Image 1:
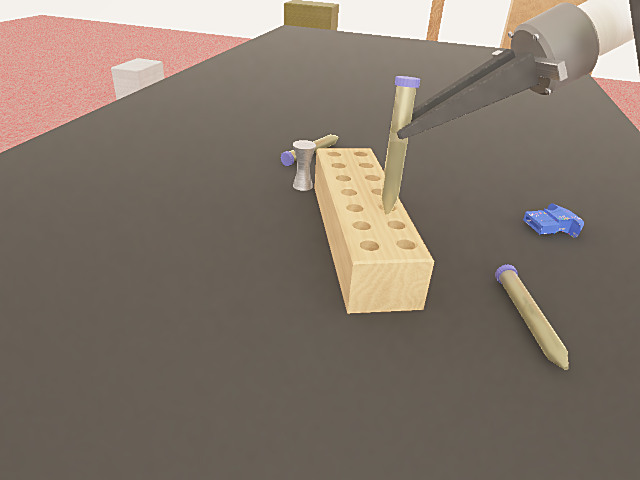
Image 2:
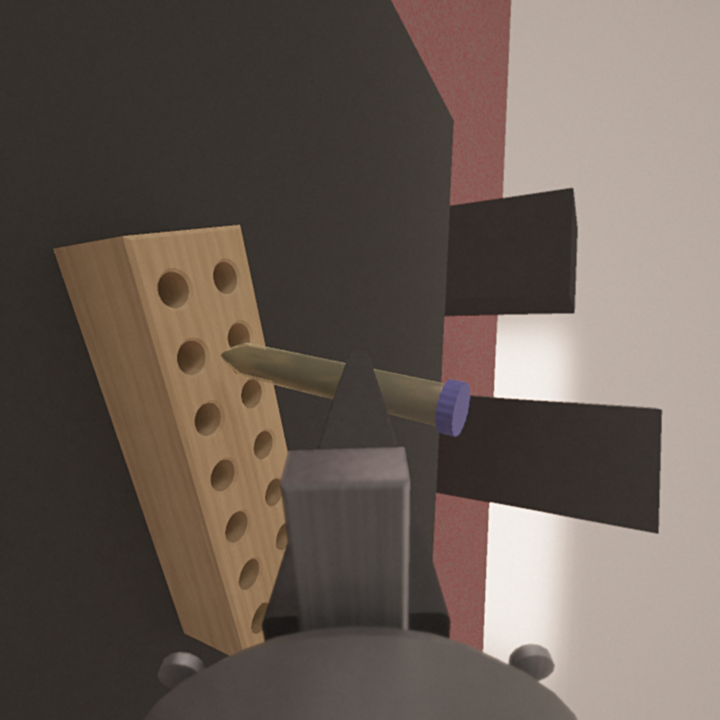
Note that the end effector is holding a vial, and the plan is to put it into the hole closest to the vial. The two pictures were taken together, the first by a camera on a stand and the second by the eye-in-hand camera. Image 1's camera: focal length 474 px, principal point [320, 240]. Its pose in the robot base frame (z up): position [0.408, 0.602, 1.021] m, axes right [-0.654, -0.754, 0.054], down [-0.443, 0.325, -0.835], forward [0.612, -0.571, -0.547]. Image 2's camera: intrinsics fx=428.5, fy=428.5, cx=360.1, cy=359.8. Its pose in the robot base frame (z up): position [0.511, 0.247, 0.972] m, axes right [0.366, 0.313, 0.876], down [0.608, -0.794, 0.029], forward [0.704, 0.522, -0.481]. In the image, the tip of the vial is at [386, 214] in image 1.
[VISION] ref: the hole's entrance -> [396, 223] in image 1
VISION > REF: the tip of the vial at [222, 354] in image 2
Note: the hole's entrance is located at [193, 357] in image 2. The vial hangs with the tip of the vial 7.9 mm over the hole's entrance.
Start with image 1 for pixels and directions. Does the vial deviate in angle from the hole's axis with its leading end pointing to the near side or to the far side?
Near side

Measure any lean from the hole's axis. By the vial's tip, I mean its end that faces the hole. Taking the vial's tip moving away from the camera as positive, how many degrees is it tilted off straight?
-8°

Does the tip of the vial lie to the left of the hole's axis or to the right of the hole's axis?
Left

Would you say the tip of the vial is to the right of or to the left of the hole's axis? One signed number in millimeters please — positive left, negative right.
9
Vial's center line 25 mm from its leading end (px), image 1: [391, 186]
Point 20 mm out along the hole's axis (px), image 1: [399, 202]
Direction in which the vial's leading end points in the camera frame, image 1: [-0.08, 0.90, 0.43]
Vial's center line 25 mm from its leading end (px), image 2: [265, 364]
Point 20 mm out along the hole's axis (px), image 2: [227, 359]
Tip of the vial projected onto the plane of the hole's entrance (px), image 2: [210, 354]
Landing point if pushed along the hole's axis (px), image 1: [385, 223]

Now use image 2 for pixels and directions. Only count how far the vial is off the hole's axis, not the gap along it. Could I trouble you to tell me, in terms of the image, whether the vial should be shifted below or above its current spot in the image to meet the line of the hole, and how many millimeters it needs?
Below, 2 mm

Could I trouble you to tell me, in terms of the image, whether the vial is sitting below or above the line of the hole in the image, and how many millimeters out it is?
Above, 2 mm
